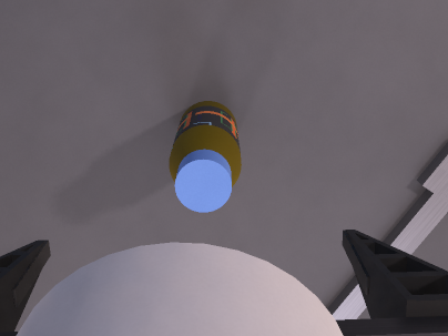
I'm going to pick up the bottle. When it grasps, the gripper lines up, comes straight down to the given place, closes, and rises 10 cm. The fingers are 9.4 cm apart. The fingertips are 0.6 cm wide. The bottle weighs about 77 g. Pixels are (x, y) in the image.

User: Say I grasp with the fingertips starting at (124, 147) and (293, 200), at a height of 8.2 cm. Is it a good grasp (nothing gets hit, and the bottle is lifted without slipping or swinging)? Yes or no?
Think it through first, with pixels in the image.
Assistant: Way in: clear.
The fingers overlap it by 1.8 cm from their tips.
Width at the pads: 2.9 cm
Once gripped, the pads press on it about 15° from head-on.
Weight: about 77 g
Center of mass: (206, 149), 0.0 cm horizontally from the middle of where it's gripped
The pads can hold that.
Answer: Yes
